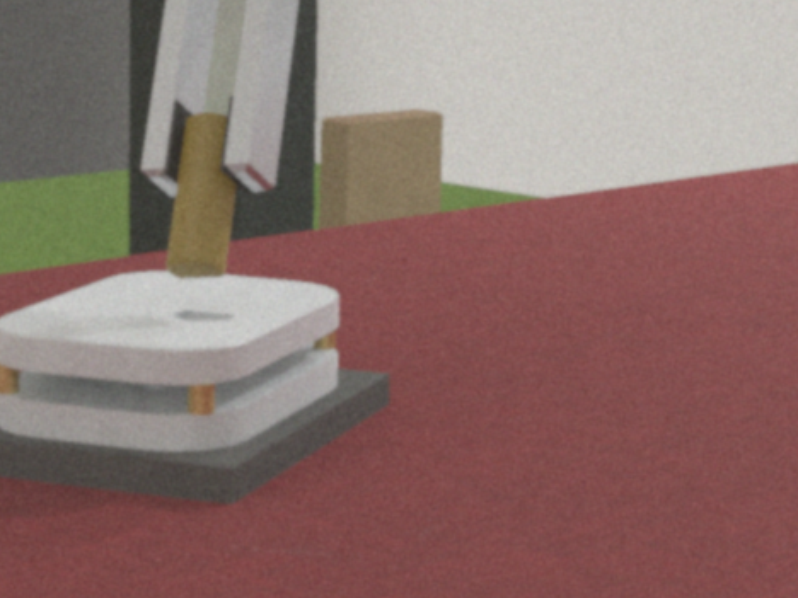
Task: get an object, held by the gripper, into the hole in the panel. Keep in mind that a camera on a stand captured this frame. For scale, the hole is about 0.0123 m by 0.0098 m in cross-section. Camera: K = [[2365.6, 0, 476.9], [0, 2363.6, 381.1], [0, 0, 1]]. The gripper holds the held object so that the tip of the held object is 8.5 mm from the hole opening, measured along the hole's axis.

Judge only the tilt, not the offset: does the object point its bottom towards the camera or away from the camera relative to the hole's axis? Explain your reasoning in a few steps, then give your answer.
If it were straight, the object would be seen about 80° from end-on
It's seen about 110° from end-on
Its rear end leans 110 - 80 = 30° away from the camera, so its bottom points towards the camera
Answer: Towards

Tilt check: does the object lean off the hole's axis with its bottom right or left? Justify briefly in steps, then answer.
Bottom at (194, 273)
30 mm back along its center line: (213, 134)
If it were straight, that would be at (196, 121)
The difference has a component of 18.2 px right
At about 5.07 px/mm, that's 18.2 / 5.07 = 3.6 mm
Its rear end leans asin(3.6 / 30) = 7° that way, so its bottom points left
Answer: Left

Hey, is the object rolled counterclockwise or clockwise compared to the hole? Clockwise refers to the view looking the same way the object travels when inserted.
Clockwise
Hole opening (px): (203, 315)
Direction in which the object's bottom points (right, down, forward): [-0.09, 0.95, -0.31]
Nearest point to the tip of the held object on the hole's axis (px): (203, 273)
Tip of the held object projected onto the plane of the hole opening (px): (194, 315)
